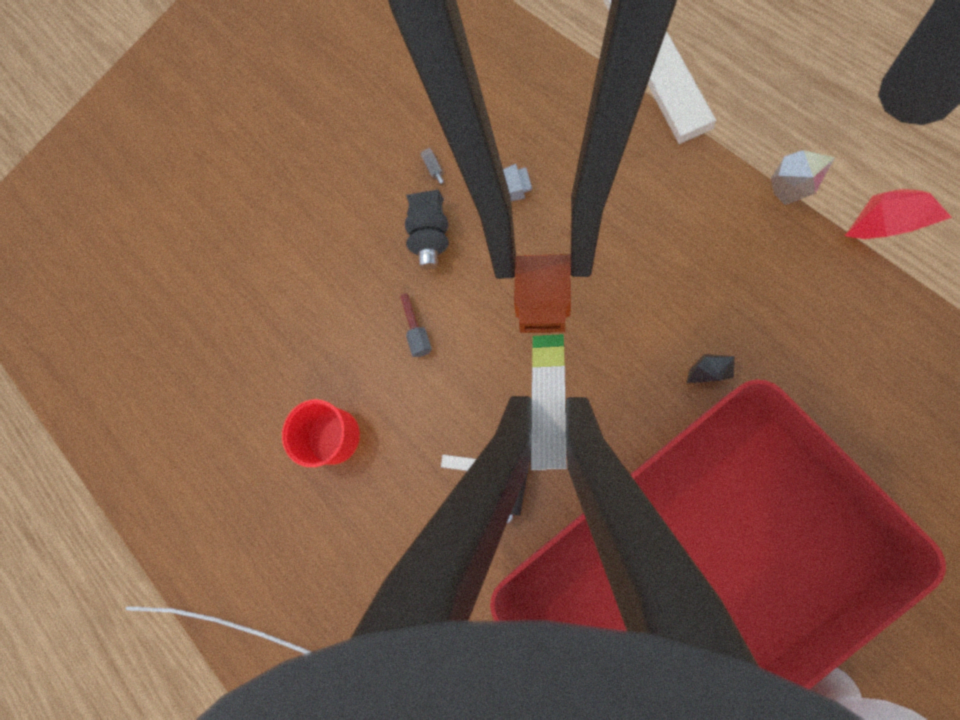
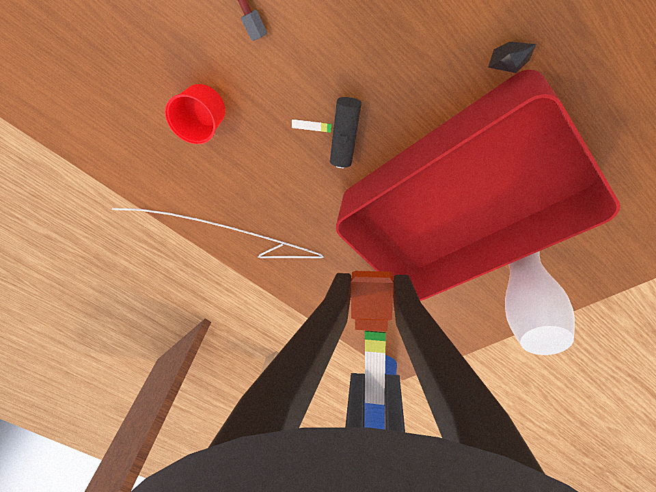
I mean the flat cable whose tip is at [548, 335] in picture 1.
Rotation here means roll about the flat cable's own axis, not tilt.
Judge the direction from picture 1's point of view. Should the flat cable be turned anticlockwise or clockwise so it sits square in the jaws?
clockwise
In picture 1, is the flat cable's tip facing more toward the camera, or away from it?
away
